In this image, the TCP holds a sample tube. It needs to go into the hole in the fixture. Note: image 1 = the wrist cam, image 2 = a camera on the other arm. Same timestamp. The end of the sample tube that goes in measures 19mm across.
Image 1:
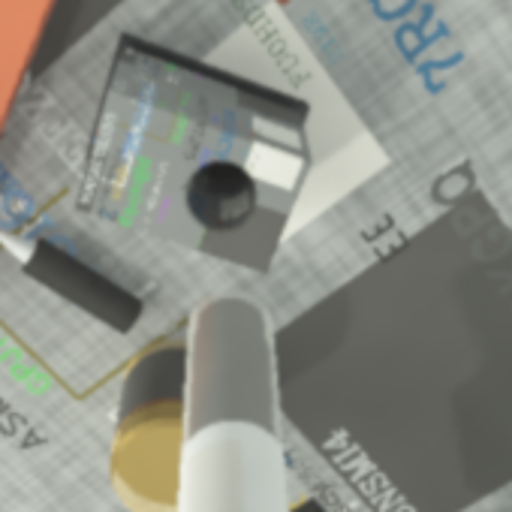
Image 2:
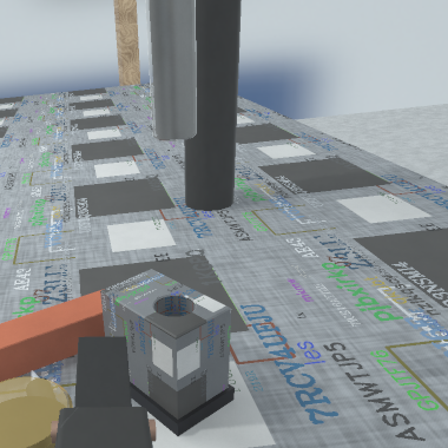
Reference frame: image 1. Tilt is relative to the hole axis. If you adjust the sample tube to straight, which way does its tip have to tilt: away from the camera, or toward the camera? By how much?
Away from the camera, 2 degrees
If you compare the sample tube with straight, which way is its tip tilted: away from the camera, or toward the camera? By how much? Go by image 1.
Toward the camera, 2 degrees
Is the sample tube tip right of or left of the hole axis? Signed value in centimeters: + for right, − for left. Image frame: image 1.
0.21
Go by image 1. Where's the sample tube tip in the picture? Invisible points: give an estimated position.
[230, 325]
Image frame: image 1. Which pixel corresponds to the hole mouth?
[221, 196]
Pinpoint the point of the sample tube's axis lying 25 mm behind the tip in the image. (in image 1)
[231, 383]
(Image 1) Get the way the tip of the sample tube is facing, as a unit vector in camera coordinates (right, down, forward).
[-0.02, -0.58, 0.81]
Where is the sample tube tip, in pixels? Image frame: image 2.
[174, 136]
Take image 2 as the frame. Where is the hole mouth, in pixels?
[174, 304]
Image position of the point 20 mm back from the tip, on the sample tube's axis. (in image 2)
[173, 87]
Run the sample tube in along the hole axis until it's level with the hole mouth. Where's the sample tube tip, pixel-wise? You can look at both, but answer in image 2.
[178, 305]
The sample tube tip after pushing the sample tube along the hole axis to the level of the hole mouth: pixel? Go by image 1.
[228, 195]
